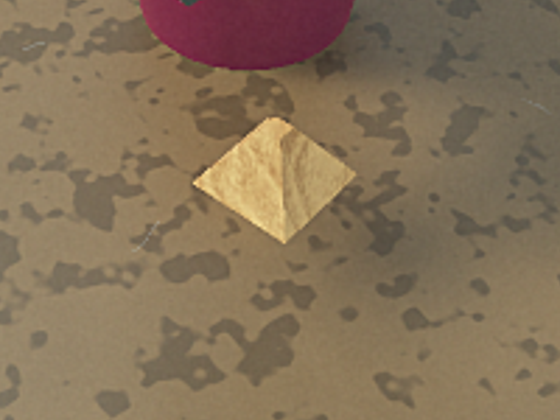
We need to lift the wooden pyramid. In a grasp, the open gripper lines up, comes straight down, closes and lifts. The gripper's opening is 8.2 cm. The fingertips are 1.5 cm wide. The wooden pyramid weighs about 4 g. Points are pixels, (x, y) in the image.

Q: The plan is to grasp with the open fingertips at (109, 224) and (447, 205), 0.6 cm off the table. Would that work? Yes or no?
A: No
